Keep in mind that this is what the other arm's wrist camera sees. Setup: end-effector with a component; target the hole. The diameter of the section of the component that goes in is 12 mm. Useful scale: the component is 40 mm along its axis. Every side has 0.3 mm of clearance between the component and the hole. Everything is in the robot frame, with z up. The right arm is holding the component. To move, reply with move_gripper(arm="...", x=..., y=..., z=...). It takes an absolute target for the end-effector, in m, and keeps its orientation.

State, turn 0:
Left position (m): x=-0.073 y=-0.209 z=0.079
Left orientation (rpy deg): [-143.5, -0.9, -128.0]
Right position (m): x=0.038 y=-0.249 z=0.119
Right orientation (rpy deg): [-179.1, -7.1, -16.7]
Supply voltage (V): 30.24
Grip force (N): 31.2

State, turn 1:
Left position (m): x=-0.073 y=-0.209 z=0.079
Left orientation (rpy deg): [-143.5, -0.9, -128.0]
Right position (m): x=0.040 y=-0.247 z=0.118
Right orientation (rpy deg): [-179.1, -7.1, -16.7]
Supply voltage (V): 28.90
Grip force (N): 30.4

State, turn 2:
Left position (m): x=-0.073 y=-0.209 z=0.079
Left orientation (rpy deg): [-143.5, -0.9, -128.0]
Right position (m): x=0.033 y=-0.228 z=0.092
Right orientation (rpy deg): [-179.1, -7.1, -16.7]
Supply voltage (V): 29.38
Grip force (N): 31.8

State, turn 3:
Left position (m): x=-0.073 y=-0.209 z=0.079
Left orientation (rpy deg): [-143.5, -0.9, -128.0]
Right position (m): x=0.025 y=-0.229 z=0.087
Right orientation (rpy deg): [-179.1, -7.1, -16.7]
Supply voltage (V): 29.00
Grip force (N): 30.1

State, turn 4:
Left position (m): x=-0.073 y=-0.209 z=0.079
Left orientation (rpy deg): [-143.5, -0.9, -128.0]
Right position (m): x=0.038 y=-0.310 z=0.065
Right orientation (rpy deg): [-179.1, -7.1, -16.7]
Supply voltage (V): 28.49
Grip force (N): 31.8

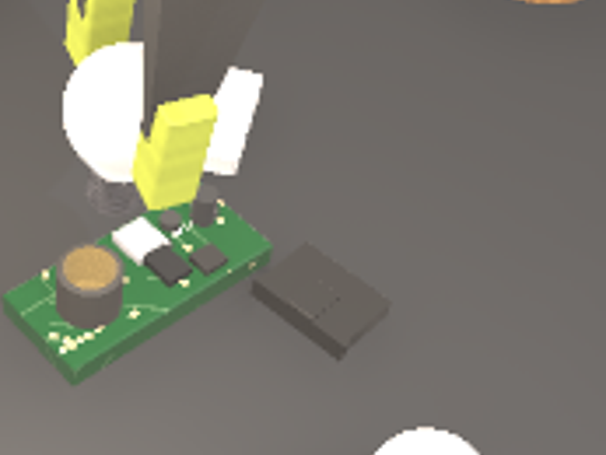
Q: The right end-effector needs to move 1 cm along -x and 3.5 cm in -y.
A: move_gripper(arm="right", x=0.028, y=-0.345, z=0.065)
